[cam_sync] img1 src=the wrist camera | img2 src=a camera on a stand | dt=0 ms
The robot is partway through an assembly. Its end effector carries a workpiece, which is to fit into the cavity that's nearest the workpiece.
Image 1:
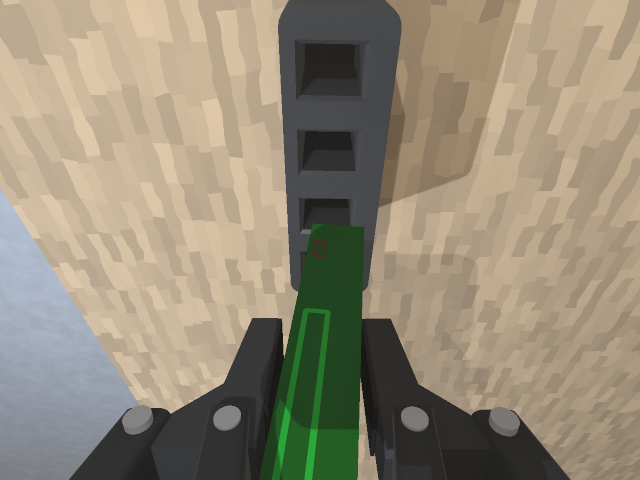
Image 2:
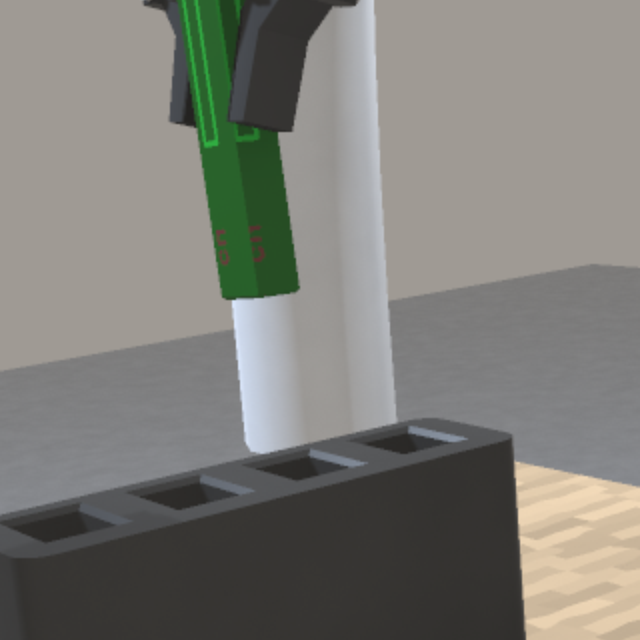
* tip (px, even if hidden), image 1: (337, 237)
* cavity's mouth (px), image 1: (329, 153)
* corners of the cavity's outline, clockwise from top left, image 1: (300, 132), (359, 133), (355, 172), (301, 172)
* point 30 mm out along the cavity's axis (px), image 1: (330, 191)
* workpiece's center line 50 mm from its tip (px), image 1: (322, 369)
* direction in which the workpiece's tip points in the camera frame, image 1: [0.10, -0.61, 0.78]
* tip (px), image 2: (261, 296)
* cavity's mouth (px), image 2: (303, 464)
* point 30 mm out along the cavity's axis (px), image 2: (292, 347)
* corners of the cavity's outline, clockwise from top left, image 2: (248, 464), (308, 450), (359, 463), (298, 478)
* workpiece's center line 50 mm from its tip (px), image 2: (230, 87)
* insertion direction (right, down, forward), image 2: [0.05, 0.97, 0.22]
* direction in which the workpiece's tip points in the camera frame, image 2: [0.12, 0.98, 0.14]
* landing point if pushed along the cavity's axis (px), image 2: (278, 473)
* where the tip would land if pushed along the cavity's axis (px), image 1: (334, 173)
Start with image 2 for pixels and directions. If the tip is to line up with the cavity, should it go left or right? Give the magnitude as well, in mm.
right, 6 mm
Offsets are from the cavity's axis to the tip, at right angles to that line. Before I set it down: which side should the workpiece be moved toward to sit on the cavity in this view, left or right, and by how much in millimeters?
Right, 6 millimeters
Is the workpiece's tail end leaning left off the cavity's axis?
yes
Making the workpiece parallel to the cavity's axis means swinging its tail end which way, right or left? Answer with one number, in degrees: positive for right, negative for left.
3
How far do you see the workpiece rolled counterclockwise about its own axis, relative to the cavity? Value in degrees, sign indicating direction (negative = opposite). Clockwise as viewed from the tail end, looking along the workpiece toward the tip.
1
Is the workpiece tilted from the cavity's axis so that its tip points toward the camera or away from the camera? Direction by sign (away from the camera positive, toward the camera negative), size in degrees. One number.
-5
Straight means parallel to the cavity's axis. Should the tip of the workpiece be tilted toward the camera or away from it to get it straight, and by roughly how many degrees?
Away from the camera, 5°
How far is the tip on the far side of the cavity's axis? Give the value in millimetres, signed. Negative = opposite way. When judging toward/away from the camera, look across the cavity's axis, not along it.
-7
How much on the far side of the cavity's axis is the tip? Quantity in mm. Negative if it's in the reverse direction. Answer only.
-7
